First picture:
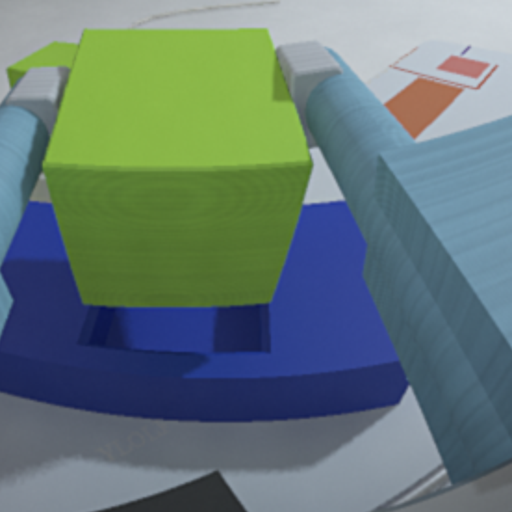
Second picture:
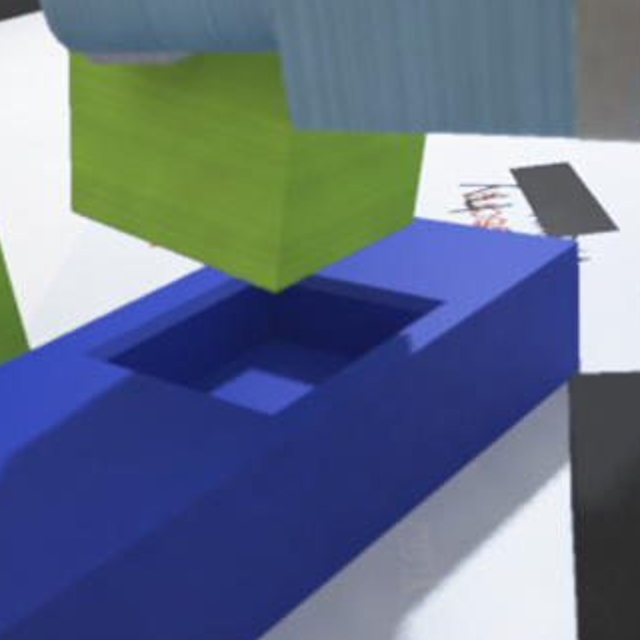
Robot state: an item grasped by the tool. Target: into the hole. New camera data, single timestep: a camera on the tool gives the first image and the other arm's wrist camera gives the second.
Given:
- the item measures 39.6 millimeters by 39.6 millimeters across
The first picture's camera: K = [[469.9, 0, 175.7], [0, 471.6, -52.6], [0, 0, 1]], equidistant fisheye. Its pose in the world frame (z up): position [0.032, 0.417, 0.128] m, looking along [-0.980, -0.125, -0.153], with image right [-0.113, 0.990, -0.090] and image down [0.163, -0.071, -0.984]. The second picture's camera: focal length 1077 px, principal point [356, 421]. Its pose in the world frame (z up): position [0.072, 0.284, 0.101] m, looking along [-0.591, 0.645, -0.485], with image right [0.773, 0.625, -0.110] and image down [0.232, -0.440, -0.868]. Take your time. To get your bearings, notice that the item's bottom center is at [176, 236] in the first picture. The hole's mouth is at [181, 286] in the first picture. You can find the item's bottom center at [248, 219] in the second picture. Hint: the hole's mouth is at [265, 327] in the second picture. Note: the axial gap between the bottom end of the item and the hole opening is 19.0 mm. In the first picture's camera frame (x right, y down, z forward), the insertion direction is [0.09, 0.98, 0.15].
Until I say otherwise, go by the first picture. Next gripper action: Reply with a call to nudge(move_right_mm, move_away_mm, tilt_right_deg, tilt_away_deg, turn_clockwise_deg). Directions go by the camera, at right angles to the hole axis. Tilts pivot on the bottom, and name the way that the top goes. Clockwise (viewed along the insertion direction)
nudge(-0.4, -0.2, -4, 13, 7)
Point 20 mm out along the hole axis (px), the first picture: [174, 234]
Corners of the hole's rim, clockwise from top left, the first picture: [120, 233], [258, 233], [261, 347], [86, 339]
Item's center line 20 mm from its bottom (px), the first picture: [176, 185]
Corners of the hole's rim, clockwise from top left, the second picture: [97, 352], [261, 268], [431, 303], [271, 405]
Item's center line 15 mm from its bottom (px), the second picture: [255, 128]
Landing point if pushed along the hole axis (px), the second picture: [266, 326]
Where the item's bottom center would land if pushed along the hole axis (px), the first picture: [182, 285]

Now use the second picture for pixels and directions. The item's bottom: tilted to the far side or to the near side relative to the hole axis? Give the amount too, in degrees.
4.1 deg to the far side
